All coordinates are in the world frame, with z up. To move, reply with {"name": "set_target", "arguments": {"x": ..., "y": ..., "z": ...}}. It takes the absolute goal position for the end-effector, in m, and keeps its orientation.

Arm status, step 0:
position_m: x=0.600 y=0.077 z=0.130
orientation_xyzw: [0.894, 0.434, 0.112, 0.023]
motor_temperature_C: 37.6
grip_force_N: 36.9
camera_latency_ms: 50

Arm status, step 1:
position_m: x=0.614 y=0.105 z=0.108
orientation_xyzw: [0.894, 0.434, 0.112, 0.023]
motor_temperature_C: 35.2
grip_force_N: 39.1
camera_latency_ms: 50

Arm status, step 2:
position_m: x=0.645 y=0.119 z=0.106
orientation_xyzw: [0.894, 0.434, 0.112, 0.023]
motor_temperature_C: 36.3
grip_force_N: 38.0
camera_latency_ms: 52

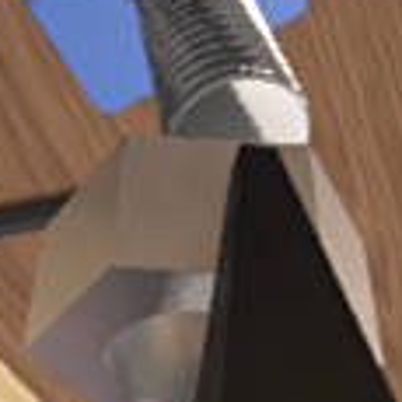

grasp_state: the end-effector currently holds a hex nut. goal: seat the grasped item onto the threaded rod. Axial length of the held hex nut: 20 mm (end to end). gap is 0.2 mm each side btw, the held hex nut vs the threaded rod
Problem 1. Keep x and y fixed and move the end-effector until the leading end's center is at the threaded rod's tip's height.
{"name": "set_target", "arguments": {"x": 0.645, "y": 0.119, "z": 0.087}}
